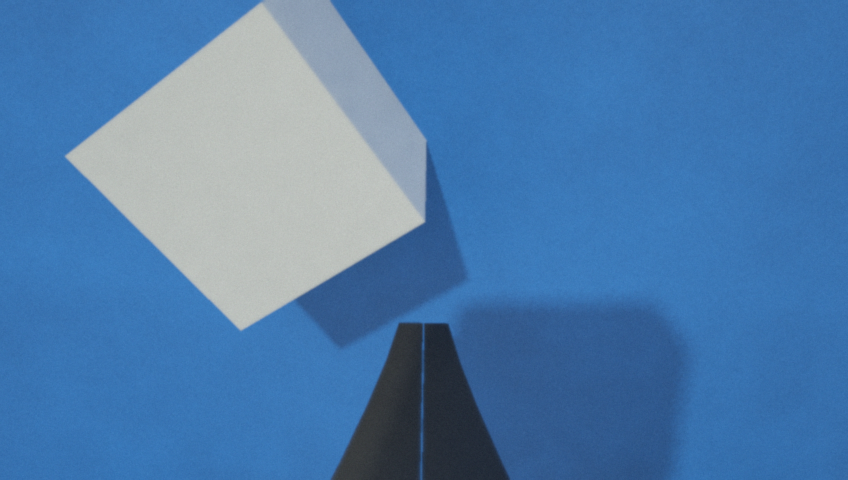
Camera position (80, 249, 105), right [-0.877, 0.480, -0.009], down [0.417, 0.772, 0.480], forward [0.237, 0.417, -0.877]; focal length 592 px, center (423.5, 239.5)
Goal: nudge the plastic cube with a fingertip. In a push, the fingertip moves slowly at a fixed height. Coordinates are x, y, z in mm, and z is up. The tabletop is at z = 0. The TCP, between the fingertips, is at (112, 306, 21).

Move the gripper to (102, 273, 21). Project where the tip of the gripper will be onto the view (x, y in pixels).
(370, 158)

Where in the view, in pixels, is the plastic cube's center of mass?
(278, 146)

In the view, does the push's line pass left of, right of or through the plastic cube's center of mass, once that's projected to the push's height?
Right of it

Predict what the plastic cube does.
It slides, and turns counterclockwise by about 30° (seen from above).
